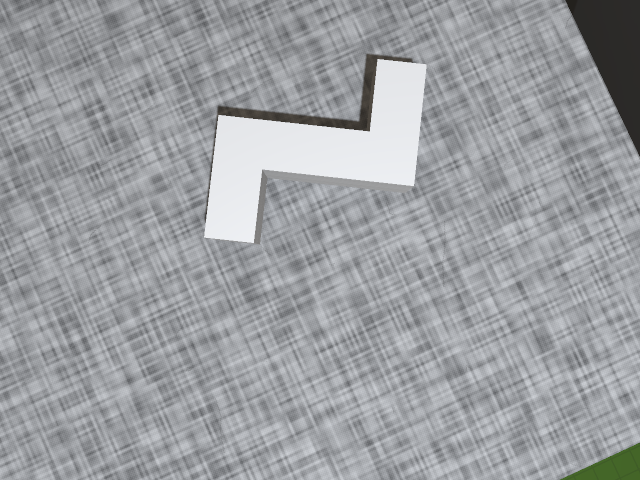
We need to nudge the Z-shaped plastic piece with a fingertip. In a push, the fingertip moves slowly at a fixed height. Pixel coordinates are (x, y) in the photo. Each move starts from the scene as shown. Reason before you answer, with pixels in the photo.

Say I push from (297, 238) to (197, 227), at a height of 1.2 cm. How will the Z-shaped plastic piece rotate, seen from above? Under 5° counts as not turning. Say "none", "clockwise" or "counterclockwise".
Center of mass: (316, 155)
Looking along the push, its line passes 4.7 cm left of the center of mass.
Pushing on the left turns it clockwise.
Answer: clockwise

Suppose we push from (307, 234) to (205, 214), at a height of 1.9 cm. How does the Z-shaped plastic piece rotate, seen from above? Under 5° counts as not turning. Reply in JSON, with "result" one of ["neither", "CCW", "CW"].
Center of mass: (316, 155)
Looking along the push, its line passes 4.5 cm left of the center of mass.
Pushing on the left turns it clockwise.
Answer: {"result": "CW"}

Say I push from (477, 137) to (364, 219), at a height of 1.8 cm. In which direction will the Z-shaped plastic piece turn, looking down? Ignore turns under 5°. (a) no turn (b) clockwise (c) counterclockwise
Center of mass: (316, 155)
Looking along the push, its line passes 4.5 cm left of the center of mass.
Pushing on the left turns it clockwise.
Answer: b
